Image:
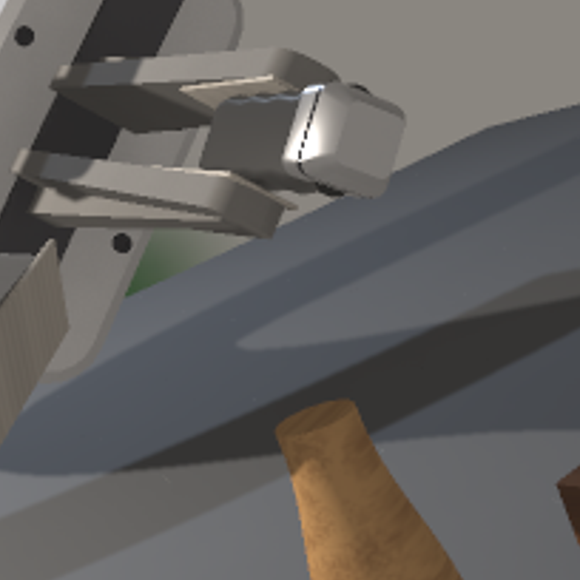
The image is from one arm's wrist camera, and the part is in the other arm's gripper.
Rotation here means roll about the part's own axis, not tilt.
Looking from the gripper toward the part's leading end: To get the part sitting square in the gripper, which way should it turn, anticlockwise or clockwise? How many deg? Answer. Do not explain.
anticlockwise, 7 deg

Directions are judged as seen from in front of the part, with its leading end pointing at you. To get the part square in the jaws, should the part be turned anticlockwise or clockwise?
clockwise

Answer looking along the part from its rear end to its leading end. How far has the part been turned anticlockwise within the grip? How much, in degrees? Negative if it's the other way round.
-7

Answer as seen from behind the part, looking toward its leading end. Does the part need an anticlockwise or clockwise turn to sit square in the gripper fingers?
anticlockwise

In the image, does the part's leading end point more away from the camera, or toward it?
toward
